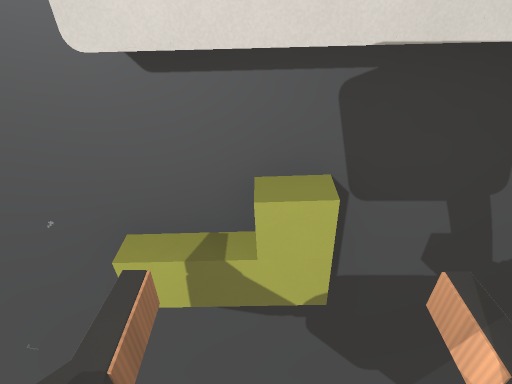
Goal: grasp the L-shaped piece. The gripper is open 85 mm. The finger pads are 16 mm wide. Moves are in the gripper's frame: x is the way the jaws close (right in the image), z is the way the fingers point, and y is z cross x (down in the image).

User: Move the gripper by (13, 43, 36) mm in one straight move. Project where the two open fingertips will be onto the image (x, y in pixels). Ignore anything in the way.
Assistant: (221, 284) and (398, 285)

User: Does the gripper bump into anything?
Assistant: Yes
